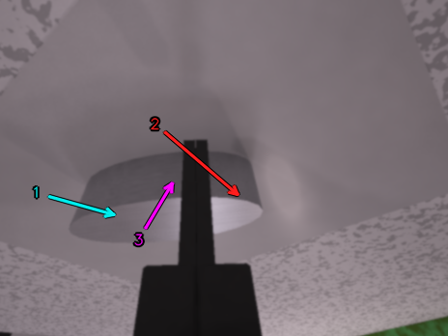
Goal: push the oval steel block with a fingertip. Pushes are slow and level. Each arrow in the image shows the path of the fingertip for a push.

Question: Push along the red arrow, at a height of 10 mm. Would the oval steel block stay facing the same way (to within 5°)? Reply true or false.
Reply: false
